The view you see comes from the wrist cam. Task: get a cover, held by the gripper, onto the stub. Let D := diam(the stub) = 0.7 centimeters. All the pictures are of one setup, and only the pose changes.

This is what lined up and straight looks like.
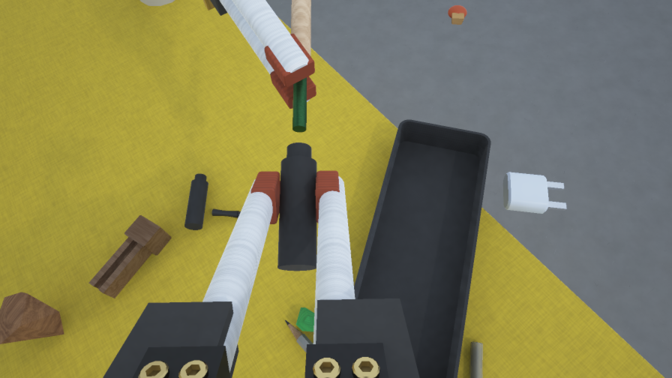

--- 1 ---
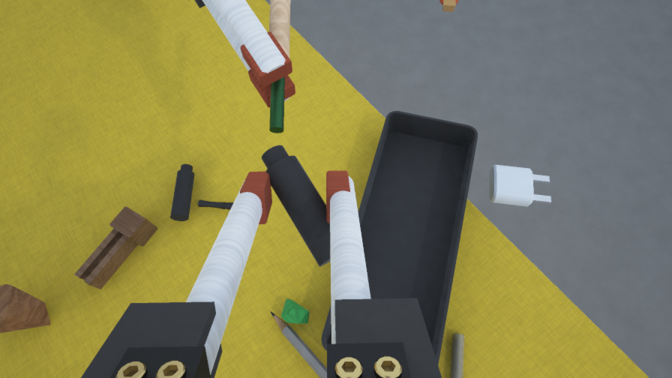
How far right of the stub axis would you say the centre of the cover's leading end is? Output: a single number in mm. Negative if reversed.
-1.8
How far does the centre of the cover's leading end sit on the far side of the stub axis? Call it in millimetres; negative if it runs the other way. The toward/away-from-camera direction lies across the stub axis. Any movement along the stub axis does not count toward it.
-0.3
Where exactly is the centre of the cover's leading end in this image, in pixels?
[272, 152]
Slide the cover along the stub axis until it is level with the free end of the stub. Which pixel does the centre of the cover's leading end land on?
[272, 129]
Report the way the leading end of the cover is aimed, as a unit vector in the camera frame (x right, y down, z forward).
[-0.52, -0.83, 0.20]

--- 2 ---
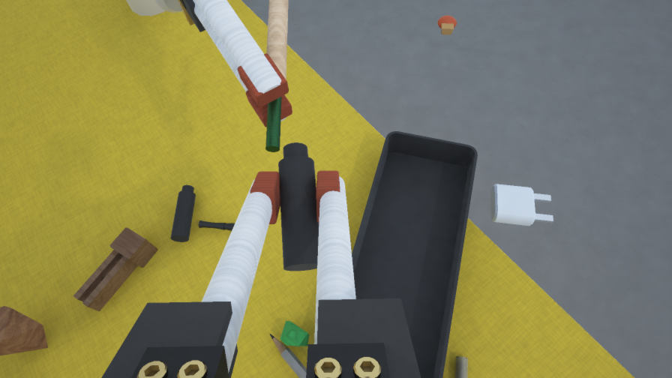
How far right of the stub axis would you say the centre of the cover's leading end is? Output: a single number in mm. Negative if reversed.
10.9
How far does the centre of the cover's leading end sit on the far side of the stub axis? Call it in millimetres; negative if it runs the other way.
-4.2
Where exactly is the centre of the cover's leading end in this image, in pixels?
[295, 147]
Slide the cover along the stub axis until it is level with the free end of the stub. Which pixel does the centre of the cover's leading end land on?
[295, 146]
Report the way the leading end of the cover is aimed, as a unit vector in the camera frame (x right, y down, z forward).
[-0.09, -0.93, 0.35]

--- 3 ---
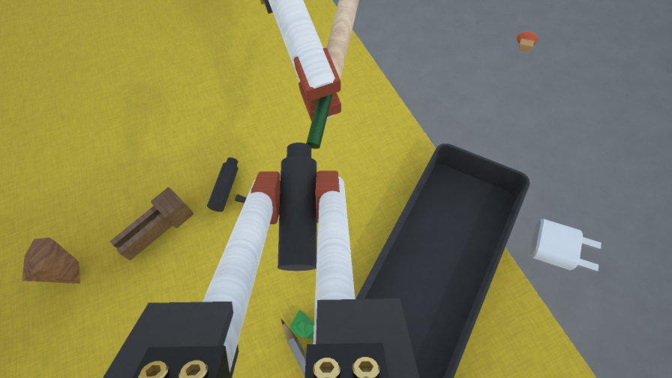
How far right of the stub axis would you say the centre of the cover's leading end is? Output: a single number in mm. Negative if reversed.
-6.2
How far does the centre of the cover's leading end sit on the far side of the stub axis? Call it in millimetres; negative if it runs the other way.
1.7
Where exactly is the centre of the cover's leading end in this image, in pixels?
[299, 147]
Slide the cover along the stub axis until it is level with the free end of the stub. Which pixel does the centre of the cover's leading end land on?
[300, 143]
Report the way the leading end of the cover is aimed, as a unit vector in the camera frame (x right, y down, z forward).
[-0.02, -0.94, 0.34]

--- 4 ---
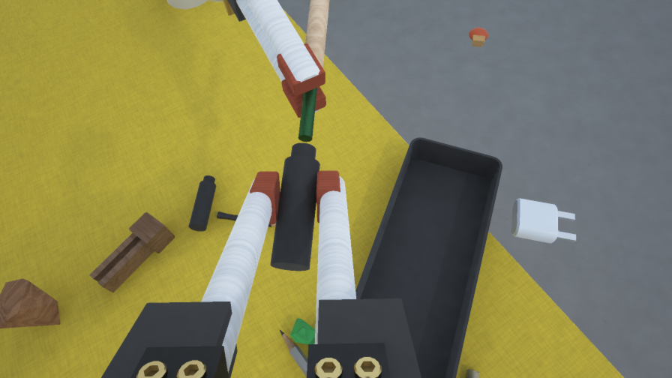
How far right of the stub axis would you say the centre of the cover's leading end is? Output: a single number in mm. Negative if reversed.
0.0
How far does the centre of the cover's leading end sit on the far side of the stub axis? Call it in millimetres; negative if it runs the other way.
0.1
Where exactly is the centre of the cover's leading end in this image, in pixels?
[304, 148]
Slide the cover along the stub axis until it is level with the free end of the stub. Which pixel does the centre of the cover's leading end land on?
[305, 138]
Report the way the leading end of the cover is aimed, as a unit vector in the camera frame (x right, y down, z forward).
[0.08, -0.92, 0.38]

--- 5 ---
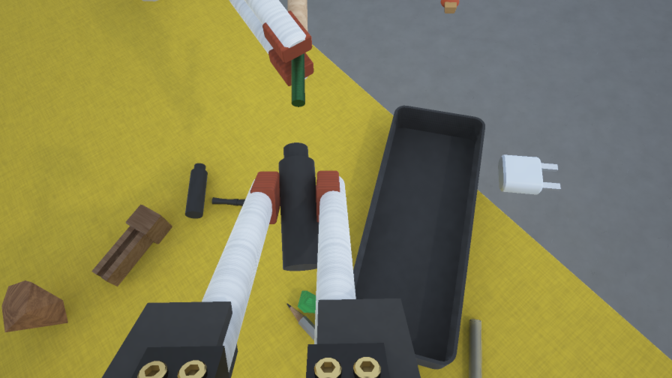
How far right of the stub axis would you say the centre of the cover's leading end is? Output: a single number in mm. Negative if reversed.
-1.5
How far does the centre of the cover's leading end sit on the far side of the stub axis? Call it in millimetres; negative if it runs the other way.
-0.3
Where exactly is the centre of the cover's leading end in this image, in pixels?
[295, 147]
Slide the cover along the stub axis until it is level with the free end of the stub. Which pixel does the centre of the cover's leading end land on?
[295, 103]
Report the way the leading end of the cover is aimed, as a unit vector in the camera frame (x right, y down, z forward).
[-0.09, -0.94, 0.34]

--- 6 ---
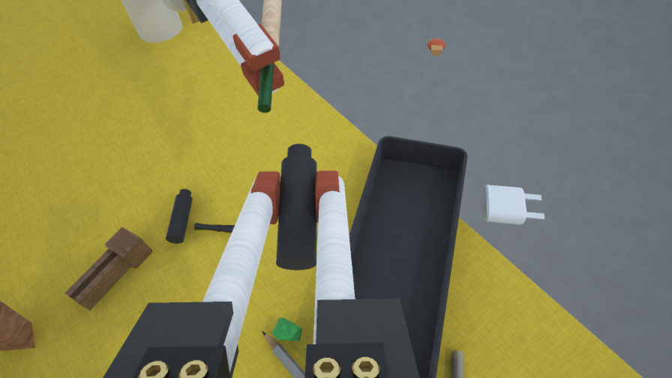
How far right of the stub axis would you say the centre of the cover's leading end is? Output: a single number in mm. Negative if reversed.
18.9
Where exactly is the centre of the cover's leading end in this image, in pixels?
[299, 150]
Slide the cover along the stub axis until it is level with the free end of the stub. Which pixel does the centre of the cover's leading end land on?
[300, 108]
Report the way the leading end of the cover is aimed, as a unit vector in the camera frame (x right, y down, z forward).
[-0.02, -0.88, 0.48]

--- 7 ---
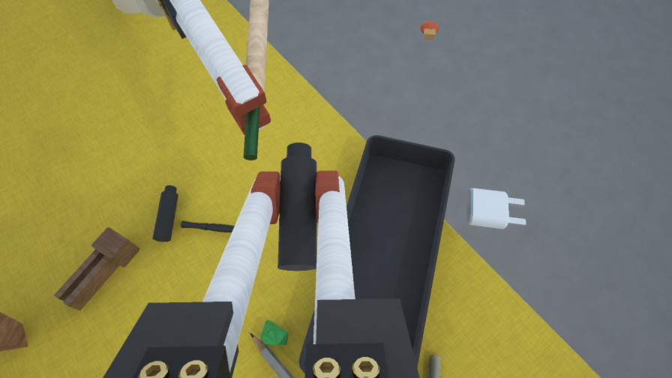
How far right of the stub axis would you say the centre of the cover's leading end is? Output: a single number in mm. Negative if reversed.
23.9
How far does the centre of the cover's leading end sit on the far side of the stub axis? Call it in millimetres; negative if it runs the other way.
-14.9
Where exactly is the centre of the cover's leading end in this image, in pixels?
[299, 147]
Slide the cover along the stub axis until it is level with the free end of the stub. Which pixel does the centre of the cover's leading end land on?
[299, 147]
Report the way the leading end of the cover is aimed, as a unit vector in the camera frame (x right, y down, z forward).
[-0.02, -0.94, 0.34]
